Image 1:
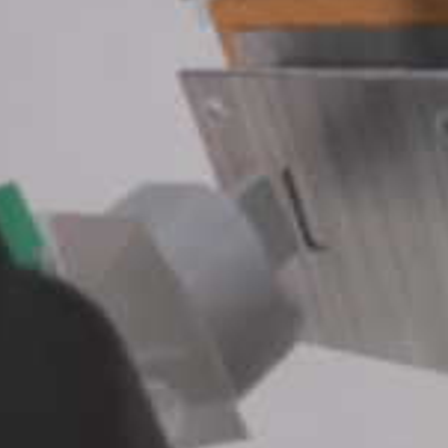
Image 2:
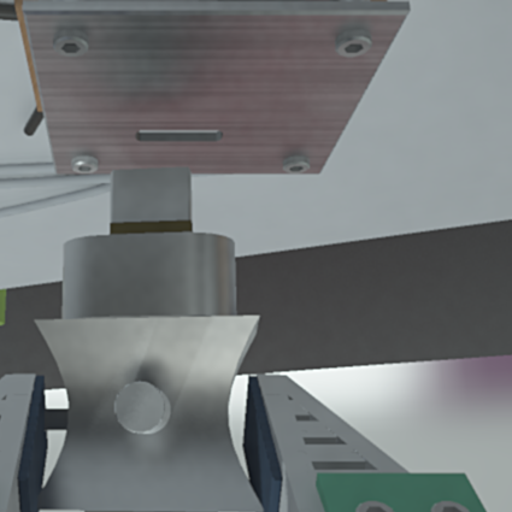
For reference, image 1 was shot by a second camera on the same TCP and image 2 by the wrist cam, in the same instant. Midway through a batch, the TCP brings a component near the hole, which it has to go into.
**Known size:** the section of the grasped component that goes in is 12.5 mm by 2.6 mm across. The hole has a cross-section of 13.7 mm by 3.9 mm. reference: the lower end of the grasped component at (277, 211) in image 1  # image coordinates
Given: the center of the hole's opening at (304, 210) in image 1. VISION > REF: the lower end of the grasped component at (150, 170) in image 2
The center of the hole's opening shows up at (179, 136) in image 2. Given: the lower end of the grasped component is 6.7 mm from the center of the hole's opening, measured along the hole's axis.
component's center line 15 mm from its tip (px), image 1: (201, 278)
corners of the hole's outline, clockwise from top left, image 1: (279, 166), (302, 168), (328, 253), (306, 249)
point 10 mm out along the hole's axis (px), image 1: (264, 253)
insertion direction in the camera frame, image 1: [0.67, -0.56, 0.48]
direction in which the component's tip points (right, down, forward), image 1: [0.73, -0.55, 0.41]
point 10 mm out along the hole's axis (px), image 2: (180, 194)
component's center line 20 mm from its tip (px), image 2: (151, 298)
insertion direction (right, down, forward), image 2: [0.00, -0.96, 0.28]
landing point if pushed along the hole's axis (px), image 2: (150, 131)
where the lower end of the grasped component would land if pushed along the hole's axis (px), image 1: (305, 183)
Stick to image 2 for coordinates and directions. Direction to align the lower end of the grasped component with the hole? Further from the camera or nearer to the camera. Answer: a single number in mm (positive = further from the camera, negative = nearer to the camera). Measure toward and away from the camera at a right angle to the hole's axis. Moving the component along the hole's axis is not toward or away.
1.8
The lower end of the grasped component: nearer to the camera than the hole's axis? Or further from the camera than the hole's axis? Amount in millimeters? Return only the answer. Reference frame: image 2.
nearer, 1.8 mm
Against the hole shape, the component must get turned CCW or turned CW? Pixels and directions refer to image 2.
CW
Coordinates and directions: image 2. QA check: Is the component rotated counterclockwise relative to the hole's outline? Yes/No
Yes
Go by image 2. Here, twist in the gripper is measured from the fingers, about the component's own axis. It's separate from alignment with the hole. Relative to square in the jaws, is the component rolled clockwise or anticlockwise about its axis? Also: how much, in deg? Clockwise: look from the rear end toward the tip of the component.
anticlockwise, 7.5°
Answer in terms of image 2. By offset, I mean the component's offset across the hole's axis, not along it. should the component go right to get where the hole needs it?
yes
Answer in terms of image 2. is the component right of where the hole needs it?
no
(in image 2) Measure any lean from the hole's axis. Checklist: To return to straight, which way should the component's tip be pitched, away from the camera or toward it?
The tip should be pitched 5.5° away from the camera.
